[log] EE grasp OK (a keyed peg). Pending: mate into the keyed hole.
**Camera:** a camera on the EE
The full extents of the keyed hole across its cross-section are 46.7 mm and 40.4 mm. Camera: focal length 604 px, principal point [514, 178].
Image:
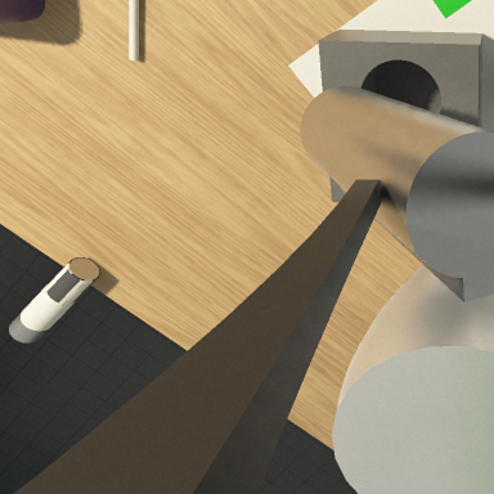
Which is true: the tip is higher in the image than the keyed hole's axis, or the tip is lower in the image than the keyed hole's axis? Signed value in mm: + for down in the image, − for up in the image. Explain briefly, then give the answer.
Tip at [346, 130], keyed hole at [400, 100]
Gap along the axis ≈ 34.2 mm
Pushed straight in, it lands at [362, 111]
Its miss has a component of 10.4 px down in the image
Scale that way ≈ 1.97 px/mm
Offset = 10.4 / 1.97 = 5.3 mm
=> 5.3
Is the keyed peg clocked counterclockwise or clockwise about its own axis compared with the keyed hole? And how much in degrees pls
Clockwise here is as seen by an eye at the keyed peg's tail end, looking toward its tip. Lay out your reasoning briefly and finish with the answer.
Across its tip, its midline runs from [341, 78] to [350, 179]
Matched to the keyed hole, that would run from [342, 78] to [349, 180]
So it's rolled about 1° counterclockwise
=> 1° counterclockwise
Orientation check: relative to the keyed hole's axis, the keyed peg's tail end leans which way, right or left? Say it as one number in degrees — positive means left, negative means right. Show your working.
Tip at [346, 130]
50 mm back along its center line: [380, 150]
If it were straight, that would be at [314, 168]
The difference has a component of 64.0 px right
At about 2.7 px/mm, that's 64.0 / 2.7 = 23.7 mm
Its tail end leans asin(23.7 / 50) = 28° that way, so its tip points left
=> -28
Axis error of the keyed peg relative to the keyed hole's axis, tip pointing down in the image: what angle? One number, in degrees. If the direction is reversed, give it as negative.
6
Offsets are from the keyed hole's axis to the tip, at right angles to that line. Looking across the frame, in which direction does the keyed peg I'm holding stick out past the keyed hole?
To the left.
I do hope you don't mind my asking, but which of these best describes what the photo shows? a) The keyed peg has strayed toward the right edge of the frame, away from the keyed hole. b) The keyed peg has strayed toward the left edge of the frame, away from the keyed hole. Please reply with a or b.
b
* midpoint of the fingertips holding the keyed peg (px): [460, 189]
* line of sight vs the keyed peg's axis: 17°
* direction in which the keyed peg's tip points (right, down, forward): [-0.49, -0.22, 0.84]
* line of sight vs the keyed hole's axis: 16°
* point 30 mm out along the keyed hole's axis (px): [390, 116]
